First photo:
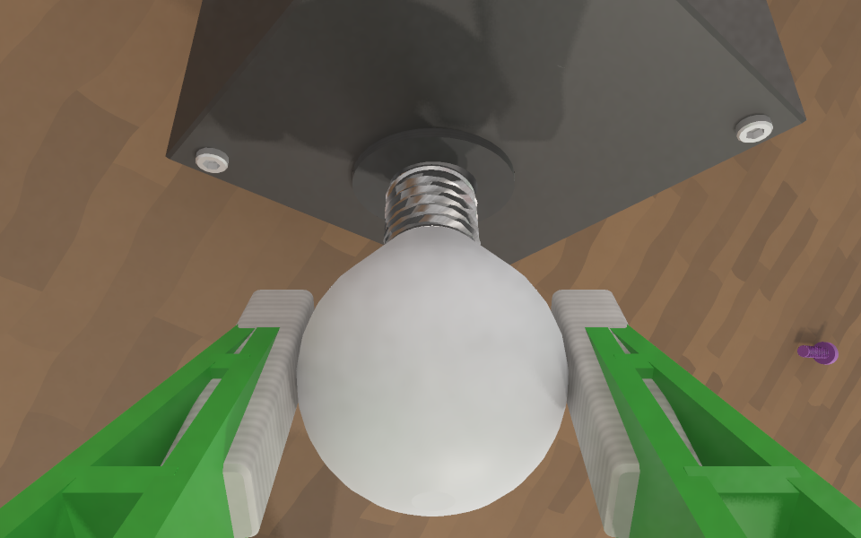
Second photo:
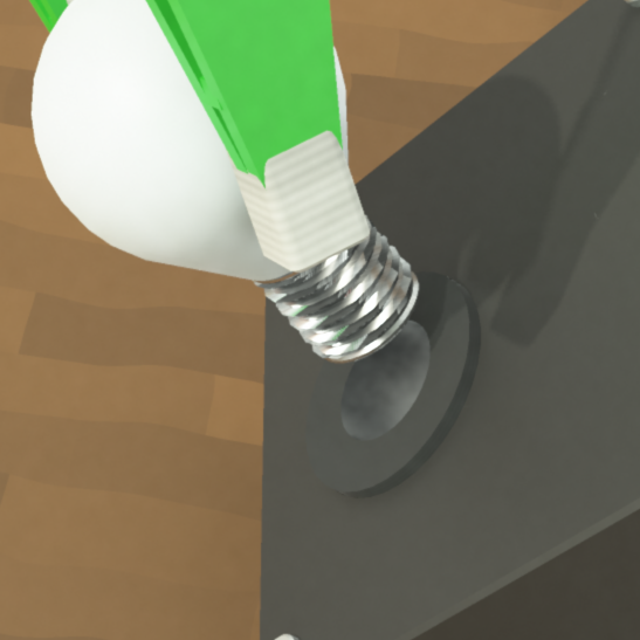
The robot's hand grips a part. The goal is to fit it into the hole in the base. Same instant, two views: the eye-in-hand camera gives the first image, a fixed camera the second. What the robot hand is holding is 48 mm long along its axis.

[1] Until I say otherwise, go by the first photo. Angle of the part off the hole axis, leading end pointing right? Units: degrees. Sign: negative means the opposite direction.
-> 0
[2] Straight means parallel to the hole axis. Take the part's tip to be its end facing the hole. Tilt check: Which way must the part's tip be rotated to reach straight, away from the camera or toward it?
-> The tip must be rotated 17° toward the camera.
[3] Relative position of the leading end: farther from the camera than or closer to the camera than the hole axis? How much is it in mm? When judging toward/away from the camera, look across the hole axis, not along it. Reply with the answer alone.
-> closer, 5.1 mm
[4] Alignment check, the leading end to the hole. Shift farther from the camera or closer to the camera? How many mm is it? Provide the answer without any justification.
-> farther, 5.1 mm
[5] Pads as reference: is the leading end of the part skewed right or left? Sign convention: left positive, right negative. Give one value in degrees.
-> 1
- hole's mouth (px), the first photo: [433, 188]
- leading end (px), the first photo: [431, 198]
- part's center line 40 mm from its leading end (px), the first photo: [432, 431]
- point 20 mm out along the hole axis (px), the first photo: [433, 299]
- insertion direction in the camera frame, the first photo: [0.00, -0.88, 0.47]
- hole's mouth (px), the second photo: [384, 380]
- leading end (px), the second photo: [370, 317]
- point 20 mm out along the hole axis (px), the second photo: [243, 301]
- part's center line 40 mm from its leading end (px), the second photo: [142, 54]
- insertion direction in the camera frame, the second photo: [0.77, 0.43, 0.46]
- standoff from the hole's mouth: 5.3 mm
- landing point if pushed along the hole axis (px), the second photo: [406, 338]
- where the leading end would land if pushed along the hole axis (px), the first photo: [431, 169]
